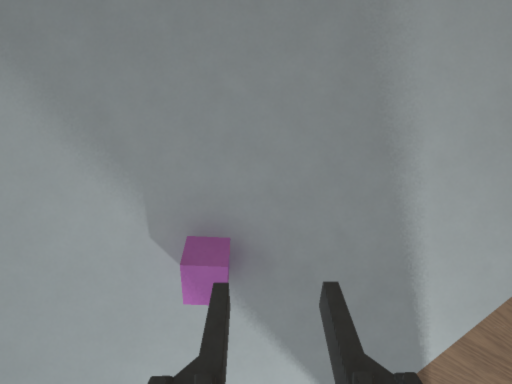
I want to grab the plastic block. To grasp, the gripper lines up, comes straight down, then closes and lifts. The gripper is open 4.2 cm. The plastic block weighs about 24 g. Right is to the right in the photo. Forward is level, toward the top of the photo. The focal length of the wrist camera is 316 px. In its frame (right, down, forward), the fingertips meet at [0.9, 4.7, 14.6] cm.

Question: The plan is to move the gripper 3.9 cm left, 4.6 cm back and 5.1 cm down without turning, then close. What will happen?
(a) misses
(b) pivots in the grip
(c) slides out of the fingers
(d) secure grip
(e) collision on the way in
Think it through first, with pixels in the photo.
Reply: Open fingertips: [179, 277] and [242, 277]
Their height above the table: 1.1 cm
Way in: clear.
The fingers overlap it by 1.5 cm from their tips.
Width at the pads: 2.8 cm
Once gripped, the pads press on it head-on.
Weight: about 24 g
Center of mass: [206, 270], 0.9 cm horizontally from the middle of where it's gripped
The pads can hold that.
Answer: d
